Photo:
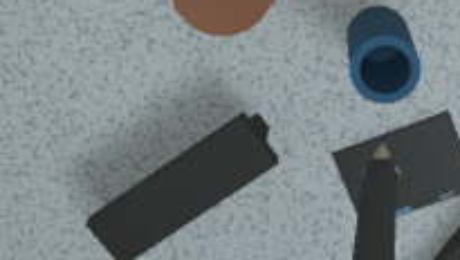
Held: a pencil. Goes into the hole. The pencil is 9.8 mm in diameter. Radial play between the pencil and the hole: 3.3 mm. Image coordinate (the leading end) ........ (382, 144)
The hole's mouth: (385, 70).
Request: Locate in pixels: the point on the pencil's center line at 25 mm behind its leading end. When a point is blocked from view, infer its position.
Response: (380, 175)

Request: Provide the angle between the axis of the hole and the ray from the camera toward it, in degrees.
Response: 19

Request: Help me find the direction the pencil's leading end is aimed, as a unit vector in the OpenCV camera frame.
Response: [0.09, -0.21, 0.97]

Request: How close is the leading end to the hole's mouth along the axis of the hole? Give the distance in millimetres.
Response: 14.2 mm

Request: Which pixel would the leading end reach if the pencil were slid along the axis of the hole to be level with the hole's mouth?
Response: (379, 127)

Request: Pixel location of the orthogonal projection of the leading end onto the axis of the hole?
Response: (388, 84)

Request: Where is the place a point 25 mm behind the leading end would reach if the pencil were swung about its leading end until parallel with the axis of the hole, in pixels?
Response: (388, 179)

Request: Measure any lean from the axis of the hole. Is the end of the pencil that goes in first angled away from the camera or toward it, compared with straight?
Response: away

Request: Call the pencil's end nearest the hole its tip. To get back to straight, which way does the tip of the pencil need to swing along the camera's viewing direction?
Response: Toward the camera

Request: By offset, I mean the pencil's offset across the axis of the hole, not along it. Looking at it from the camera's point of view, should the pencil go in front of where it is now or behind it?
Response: front

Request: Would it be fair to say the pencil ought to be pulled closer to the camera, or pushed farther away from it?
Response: pulled

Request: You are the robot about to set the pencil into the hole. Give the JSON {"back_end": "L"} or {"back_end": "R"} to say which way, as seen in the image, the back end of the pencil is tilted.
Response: {"back_end": "L"}

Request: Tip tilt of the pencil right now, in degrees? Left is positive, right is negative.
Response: -5°

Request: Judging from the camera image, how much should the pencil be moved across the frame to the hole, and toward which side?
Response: 5.2 mm toward the right
